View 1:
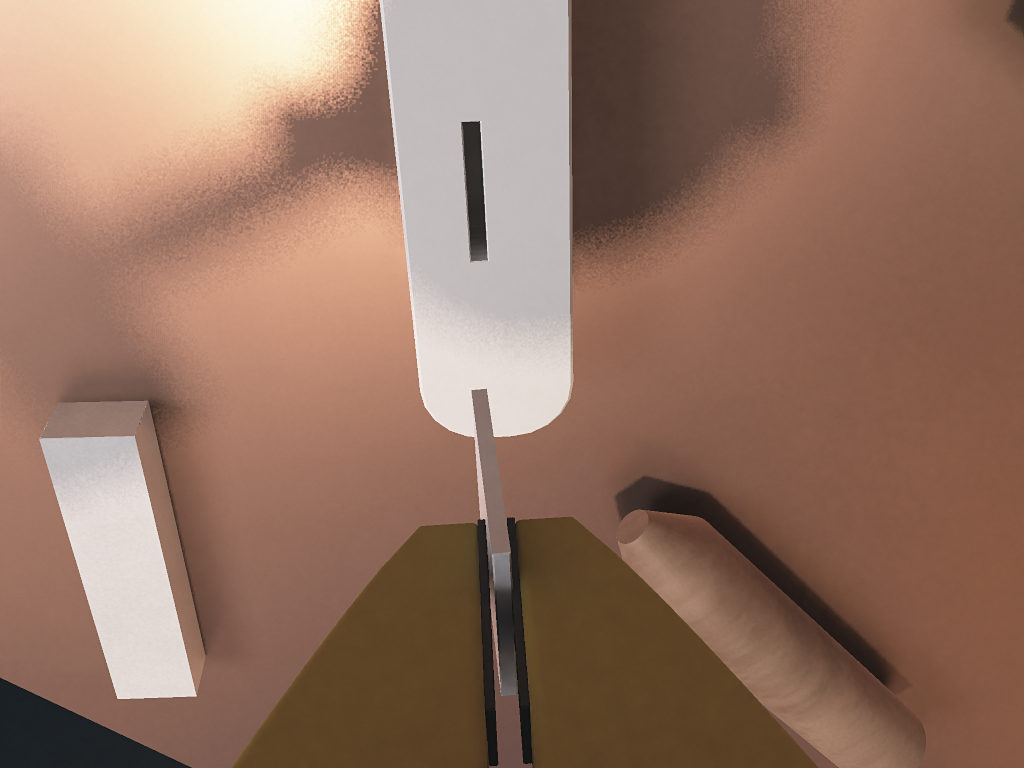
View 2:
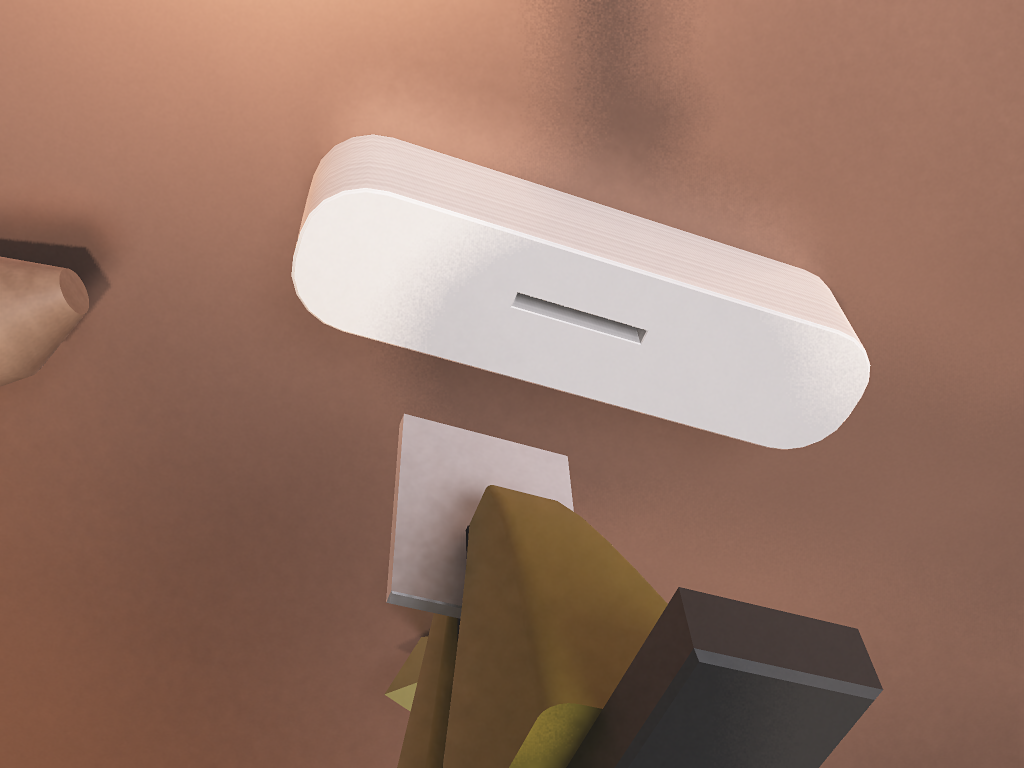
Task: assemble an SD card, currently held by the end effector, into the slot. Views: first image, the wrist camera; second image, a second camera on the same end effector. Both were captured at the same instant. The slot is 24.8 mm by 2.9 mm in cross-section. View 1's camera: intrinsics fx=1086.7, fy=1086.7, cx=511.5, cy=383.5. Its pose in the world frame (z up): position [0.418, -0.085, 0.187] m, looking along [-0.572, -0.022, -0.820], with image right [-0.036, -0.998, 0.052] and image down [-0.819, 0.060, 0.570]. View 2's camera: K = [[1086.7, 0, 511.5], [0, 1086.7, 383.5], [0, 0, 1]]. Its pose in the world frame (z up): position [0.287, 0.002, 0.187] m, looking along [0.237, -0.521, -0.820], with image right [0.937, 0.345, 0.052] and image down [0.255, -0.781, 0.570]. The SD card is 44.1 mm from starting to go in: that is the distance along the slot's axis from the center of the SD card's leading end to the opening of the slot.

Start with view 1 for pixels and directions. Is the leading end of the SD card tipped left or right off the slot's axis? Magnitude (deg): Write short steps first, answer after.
Leading end at (483, 458)
30 mm back along its center line: (504, 616)
If it were straight, that would be at (491, 617)
The difference has a component of 13.0 px right
At about 8.47 px/mm, that's 13.0 / 8.47 = 1.5 mm
Its tail end leans asin(1.5 / 30) = 3° that way, so its leading end points left
Answer: left, 3°
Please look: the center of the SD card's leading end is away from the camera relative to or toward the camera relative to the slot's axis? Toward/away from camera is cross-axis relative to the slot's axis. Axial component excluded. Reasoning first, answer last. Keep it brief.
View 1: leading end at (483, 458), slot at (475, 194)
View 2: leading end at (484, 439), slot at (580, 319)
Let g be the gap along the axis, d the offset away from view 1's camera, and s the offset to the right in view 1
s ≈ -0.9 mm
In view 1 it looks 36.5 mm out along the axis: 0.42 g + 0.91 d + 0.01 s = 36.5
In view 2 it looks 13.8 mm out along the axis: 0.53 g - 0.45 d + 0.72 s = 13.8
Solving: g = 44.1 mm, d = 19.8 mm
Answer: away
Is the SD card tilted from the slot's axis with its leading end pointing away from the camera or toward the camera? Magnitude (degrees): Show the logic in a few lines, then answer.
If it were straight, the SD card would be seen about 39° from end-on
It's seen about 39° from end-on
Its tail end leans 39 - 39 = 0°
Answer: 0°
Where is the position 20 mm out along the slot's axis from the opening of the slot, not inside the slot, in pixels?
(478, 252)
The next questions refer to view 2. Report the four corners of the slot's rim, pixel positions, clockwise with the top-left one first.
(517, 293), (646, 331), (640, 343), (511, 306)
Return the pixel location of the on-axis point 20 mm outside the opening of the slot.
(593, 383)
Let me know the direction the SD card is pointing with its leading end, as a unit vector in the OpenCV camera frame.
[-0.03, -0.61, 0.79]
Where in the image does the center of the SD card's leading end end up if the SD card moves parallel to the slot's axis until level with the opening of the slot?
(476, 283)
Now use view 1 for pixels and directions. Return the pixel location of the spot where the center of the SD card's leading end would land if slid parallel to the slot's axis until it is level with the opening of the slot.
(475, 299)
